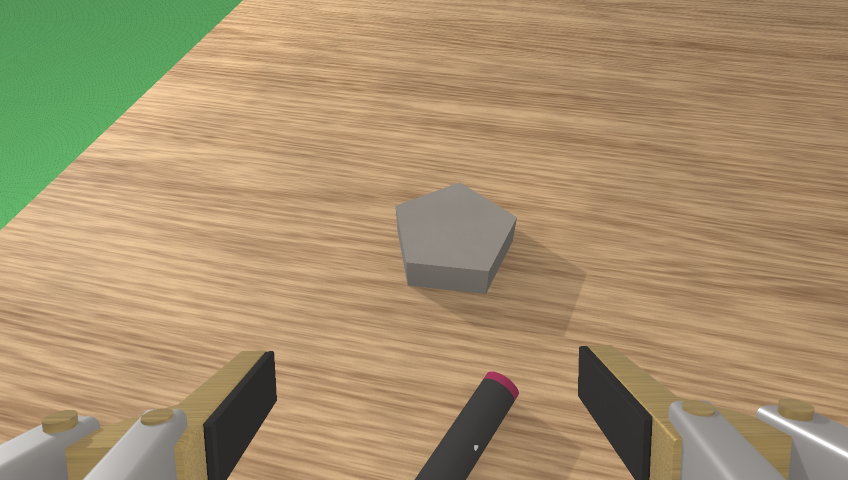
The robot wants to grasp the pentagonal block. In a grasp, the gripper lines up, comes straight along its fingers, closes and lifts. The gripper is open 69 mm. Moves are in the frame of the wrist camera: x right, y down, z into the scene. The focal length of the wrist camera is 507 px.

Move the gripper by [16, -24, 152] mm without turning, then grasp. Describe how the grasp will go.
It's held firmly, and lifts cleanly.

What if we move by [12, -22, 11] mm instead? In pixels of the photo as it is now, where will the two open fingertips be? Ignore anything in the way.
[338, 274] and [614, 269]

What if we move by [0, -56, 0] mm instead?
[276, 131] and [577, 126]

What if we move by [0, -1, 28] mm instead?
[304, 347] and [548, 343]

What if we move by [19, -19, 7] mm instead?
[364, 289] and [649, 285]
